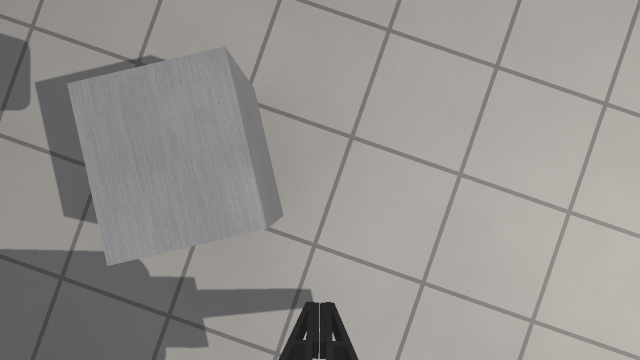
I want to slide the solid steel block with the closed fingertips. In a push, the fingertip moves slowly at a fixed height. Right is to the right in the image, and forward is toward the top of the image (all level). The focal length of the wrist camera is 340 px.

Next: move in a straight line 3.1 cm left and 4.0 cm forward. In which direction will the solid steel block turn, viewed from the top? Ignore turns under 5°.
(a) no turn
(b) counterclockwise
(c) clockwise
a

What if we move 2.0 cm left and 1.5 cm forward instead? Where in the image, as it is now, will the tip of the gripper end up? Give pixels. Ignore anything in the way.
[265, 268]

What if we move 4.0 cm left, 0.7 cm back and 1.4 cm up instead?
[197, 346]
